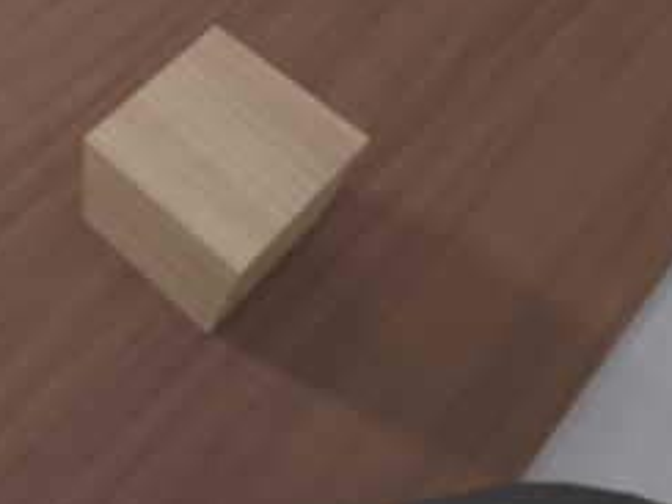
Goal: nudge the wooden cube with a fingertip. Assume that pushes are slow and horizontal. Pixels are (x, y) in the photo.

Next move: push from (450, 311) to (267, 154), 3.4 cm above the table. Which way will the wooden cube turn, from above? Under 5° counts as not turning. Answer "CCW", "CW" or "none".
CCW
